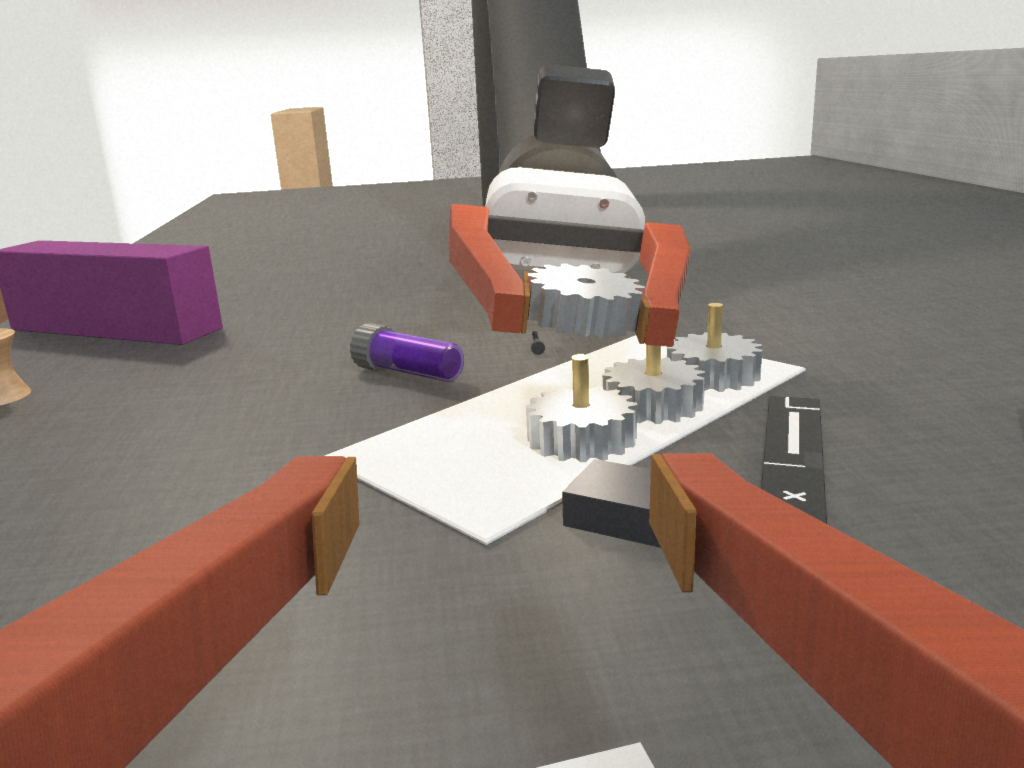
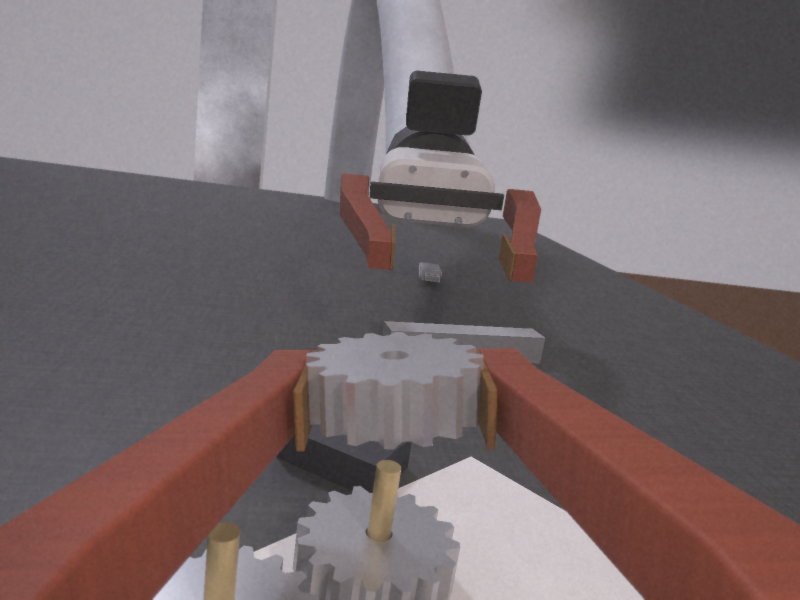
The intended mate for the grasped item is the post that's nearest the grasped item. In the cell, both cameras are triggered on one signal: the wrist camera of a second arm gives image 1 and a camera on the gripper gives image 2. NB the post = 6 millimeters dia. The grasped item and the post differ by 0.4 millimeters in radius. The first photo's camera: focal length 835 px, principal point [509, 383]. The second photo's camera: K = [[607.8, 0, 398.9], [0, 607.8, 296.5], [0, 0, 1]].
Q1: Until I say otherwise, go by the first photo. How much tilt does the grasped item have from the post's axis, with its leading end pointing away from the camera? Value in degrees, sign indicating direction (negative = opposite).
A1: 3
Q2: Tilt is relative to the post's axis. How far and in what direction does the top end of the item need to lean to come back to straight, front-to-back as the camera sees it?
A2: 3° away from the camera
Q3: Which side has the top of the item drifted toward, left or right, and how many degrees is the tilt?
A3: Right, 8°
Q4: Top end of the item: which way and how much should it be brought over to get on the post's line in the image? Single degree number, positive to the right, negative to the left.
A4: -8°
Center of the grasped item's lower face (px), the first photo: [581, 317]
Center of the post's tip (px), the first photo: [580, 357]
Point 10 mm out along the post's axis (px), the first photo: [579, 330]
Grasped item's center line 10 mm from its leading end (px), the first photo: [584, 290]
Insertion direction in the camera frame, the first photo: [0.05, 0.94, 0.35]
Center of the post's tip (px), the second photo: [388, 466]
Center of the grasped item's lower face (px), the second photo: [394, 410]
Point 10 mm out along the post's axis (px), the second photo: [394, 429]
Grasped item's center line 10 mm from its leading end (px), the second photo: [394, 370]
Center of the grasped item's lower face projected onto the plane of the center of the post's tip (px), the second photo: [386, 466]
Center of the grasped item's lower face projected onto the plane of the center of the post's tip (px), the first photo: [581, 357]
